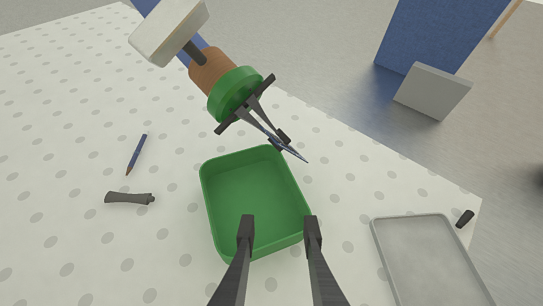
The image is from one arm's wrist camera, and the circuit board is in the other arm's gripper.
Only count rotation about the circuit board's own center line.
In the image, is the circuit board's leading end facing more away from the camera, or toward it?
Toward

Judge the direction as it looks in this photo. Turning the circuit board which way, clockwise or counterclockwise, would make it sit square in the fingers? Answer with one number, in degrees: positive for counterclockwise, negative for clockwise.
-9.8

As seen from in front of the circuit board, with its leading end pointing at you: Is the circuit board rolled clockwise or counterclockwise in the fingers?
Counterclockwise

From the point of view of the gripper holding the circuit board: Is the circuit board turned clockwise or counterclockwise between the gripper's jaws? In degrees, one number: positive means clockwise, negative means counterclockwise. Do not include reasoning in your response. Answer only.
9.8
